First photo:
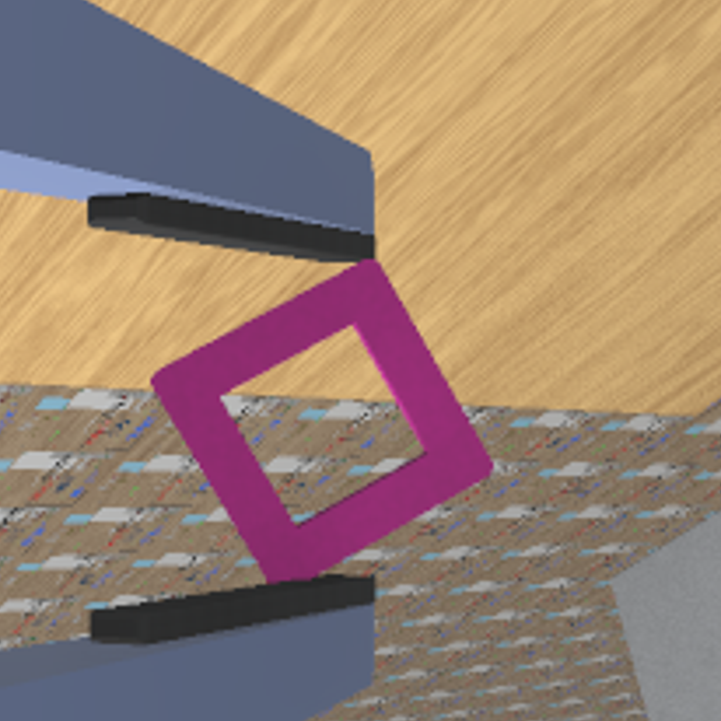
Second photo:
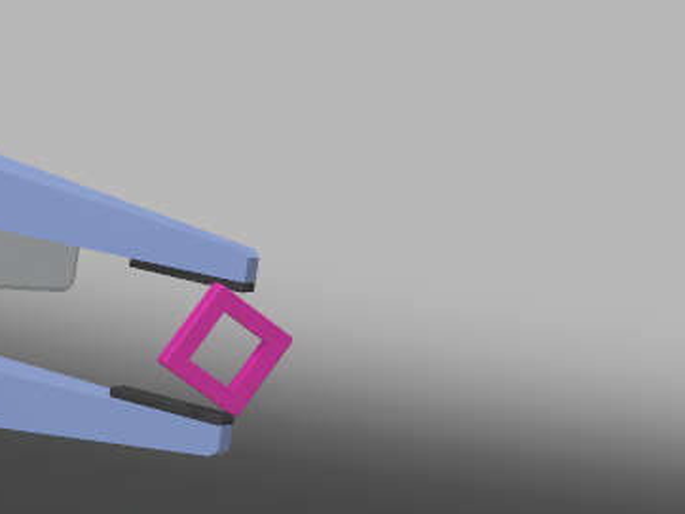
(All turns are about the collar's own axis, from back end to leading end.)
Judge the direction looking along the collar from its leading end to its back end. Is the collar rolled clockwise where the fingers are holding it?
yes

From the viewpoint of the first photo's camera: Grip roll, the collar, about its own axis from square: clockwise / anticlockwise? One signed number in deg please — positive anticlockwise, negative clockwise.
29

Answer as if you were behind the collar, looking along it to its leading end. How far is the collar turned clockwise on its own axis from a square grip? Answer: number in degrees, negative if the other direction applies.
-29
